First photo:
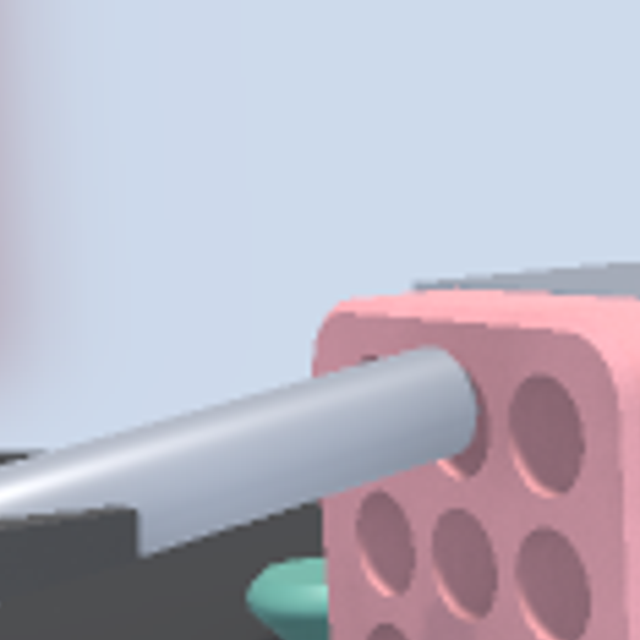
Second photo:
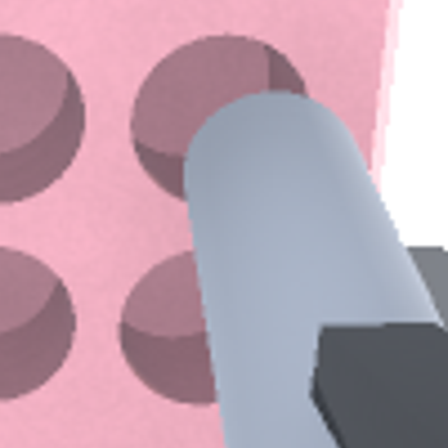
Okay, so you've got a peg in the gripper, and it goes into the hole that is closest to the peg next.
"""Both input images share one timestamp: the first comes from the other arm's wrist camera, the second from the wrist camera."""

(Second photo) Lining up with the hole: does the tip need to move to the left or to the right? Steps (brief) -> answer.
Tip at [268, 165], hole at [220, 122]
Gap along the axis ≈ 2.8 mm
Pushed straight in, it lands at [261, 156]
Its miss has a component of 43.8 px to the right
Scale that way ≈ 11.3 px/mm
Offset = 43.8 / 11.3 = 3.9 mm
Answer: Left

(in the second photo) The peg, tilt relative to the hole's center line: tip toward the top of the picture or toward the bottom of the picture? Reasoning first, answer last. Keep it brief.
Tip at [268, 165]
20 mm back along its center line: [297, 259]
If it were straight, that would be at [329, 245]
The difference has a component of 15.2 px toward the bottom of the picture
At about 12.52 px/mm, that's 15.2 / 12.52 = 1.2 mm
Its tail end leans asin(1.2 / 20) = 3° that way, so its tip points toward the top of the picture
Answer: Up

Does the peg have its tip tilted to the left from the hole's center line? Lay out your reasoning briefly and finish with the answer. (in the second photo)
Tip at [268, 165]
20 mm back along its center line: [297, 259]
If it were straight, that would be at [329, 245]
The difference has a component of 29.9 px to the left
At about 13.42 px/mm, that's 29.9 / 13.42 = 2.2 mm
Its tail end leans asin(2.2 / 20) = 6° that way, so its tip points to the right
Answer: No

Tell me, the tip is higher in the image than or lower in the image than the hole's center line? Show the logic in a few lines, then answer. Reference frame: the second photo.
Tip at [268, 165], hole at [220, 122]
Gap along the axis ≈ 2.8 mm
Pushed straight in, it lands at [261, 156]
Its miss has a component of 34.2 px toward the bottom of the picture
Scale that way ≈ 10.8 px/mm
Offset = 34.2 / 10.8 = 3.2 mm
Answer: Lower
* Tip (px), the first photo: [450, 397]
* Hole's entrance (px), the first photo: [455, 421]
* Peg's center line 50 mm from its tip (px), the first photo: [123, 496]
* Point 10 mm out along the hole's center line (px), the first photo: [393, 431]
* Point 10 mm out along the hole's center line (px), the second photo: [244, 154]
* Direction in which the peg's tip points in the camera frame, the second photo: [0.14, -0.37, 0.92]
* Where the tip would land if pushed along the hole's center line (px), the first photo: [467, 395]
